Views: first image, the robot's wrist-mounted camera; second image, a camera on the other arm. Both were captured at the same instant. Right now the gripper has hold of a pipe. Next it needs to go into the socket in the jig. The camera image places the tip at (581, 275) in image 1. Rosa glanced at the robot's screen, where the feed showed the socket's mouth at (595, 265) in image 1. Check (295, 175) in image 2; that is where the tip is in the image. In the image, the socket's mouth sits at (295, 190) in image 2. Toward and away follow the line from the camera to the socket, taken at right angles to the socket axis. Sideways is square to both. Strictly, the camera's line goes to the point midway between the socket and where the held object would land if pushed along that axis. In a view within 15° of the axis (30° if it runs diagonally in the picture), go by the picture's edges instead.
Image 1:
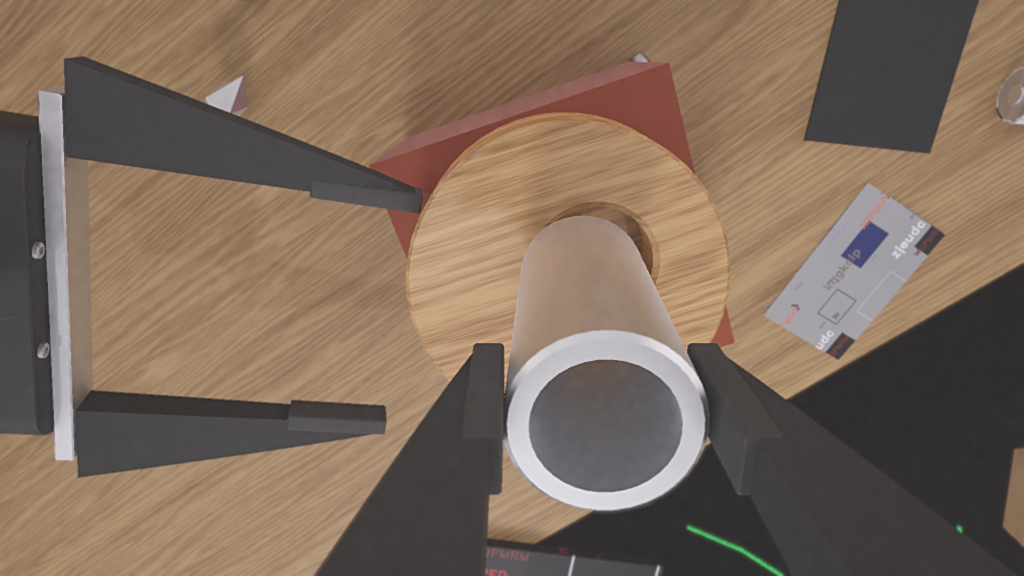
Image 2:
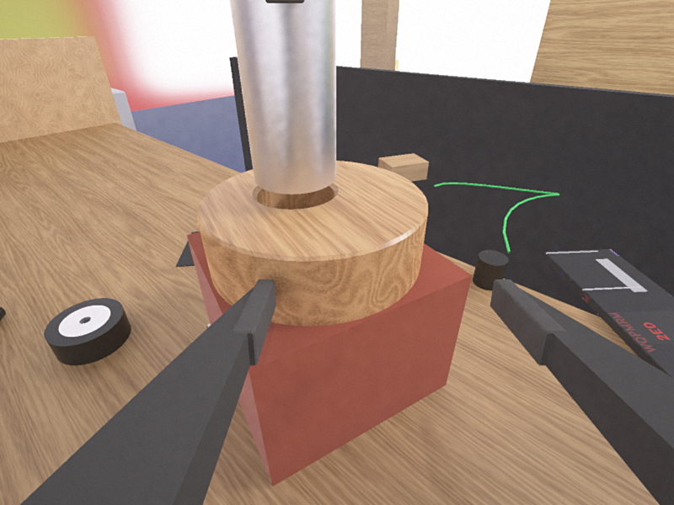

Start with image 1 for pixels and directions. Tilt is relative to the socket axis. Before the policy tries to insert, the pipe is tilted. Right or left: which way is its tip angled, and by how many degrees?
Right, 2.8 degrees
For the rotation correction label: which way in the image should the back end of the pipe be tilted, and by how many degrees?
Right, 2.8°
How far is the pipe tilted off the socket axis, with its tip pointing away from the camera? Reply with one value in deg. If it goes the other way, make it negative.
1.2
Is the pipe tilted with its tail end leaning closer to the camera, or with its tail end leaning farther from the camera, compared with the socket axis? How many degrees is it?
Closer, 1.2°
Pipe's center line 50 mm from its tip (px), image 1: (590, 337)
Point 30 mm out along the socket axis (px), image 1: (607, 296)
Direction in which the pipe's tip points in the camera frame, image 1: [0.05, -0.34, 0.94]
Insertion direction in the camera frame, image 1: [0.00, -0.34, 0.94]
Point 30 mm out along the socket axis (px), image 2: (291, 131)
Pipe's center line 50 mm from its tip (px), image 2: (287, 62)
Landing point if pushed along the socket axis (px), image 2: (297, 194)
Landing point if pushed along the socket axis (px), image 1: (578, 265)
